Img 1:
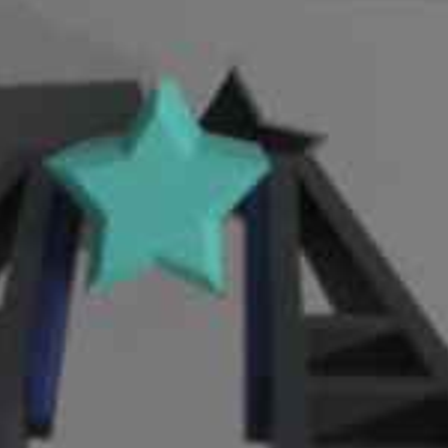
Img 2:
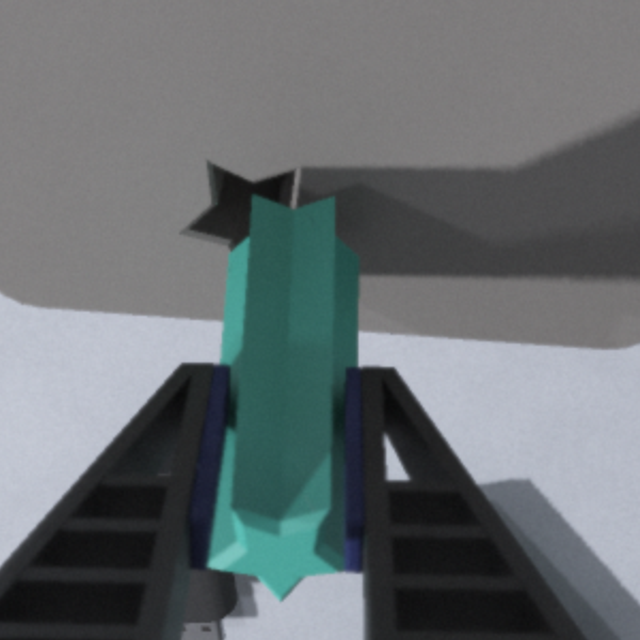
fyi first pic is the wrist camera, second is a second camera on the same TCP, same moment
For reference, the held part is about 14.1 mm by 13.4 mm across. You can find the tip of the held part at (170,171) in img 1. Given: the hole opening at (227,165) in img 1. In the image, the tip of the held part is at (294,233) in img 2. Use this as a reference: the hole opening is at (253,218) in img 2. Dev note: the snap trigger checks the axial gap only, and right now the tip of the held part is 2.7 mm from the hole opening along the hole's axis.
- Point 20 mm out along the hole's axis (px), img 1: (246,209)
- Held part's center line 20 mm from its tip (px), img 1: (164,183)
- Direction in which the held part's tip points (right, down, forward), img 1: [0.00, -0.04, 1.00]
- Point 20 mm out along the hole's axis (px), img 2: (230,324)
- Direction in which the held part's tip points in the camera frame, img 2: [0.02, -0.70, 0.71]
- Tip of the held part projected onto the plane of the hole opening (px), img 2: (296,219)
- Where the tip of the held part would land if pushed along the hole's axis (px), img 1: (168,166)
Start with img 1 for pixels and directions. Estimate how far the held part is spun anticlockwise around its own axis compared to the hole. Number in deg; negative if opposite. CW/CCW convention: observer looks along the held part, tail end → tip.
1
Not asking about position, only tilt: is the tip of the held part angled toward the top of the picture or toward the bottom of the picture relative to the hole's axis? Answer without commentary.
Down
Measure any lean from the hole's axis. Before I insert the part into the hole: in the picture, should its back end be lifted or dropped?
Dropped
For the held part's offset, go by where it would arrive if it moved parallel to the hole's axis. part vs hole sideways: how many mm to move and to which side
4.7 mm, right
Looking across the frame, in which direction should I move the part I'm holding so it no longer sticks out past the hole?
To the right.
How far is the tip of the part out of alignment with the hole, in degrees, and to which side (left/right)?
4 degrees, right
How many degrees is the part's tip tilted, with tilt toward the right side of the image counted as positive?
4°
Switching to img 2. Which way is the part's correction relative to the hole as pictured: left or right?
Left
